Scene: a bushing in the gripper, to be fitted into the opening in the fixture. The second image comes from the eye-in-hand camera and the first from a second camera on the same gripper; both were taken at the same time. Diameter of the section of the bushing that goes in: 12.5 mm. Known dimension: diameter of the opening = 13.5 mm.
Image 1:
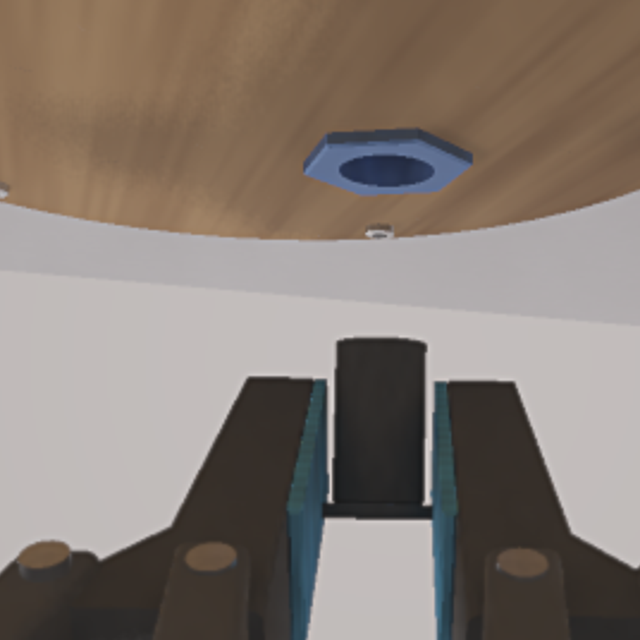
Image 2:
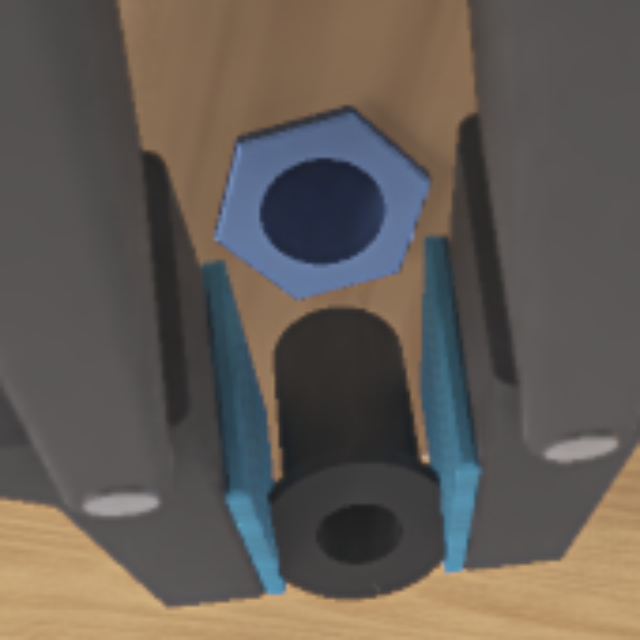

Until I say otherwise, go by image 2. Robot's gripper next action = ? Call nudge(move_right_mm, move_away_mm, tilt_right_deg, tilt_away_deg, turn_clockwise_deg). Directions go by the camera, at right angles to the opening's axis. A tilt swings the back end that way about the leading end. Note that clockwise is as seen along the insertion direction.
nudge(0.4, 0.0, 0, 0, 0)
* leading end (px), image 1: (381, 343)
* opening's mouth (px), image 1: (386, 171)
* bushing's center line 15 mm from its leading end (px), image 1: (379, 454)
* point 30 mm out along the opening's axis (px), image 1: (383, 384)
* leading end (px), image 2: (338, 358)
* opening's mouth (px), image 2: (322, 213)
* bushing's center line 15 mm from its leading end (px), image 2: (351, 465)
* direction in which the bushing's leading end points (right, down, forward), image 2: [-0.11, -0.71, 0.69]
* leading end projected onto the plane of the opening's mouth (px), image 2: (318, 213)
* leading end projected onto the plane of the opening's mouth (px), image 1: (383, 171)
